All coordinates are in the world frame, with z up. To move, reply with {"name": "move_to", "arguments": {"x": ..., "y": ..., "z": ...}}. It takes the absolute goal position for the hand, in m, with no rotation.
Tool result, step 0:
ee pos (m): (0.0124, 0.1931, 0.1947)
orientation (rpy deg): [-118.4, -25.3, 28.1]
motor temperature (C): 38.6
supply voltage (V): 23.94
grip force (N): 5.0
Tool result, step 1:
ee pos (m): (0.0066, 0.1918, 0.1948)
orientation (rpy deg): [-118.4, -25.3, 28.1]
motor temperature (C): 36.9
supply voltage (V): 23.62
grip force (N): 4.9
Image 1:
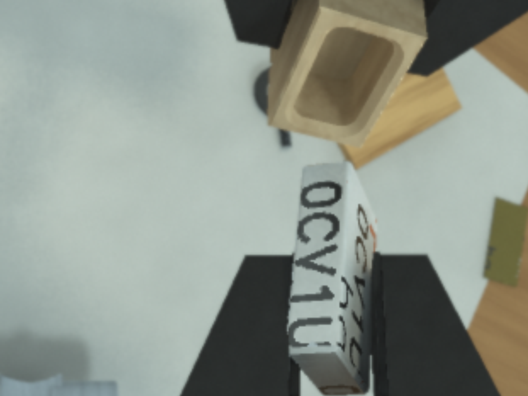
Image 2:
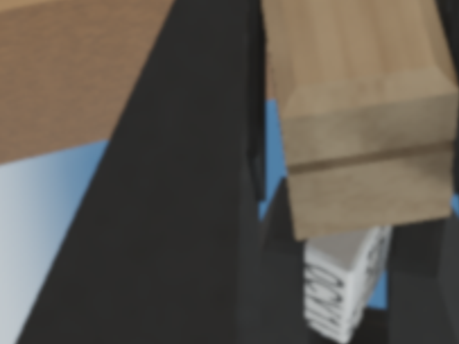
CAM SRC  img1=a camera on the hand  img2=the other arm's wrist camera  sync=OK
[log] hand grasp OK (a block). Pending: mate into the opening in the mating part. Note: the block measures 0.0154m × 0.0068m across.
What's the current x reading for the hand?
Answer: 0.0066
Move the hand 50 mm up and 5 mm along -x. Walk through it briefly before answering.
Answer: Now at (0.0066, 0.1918, 0.1948)
Move by (-0.0050, 0.0000, 0.0500)
x: 0.0066 - 0.0050 = 0.0016
y: 0.1918 + 0.0000 = 0.1918
z: 0.1948 + 0.0500 = 0.2448
Answer: {"name": "move_to", "arguments": {"x": 0.0016, "y": 0.1918, "z": 0.2448}}
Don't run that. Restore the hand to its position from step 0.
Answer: {"name": "move_to", "arguments": {"x": 0.0124, "y": 0.1931, "z": 0.1947}}
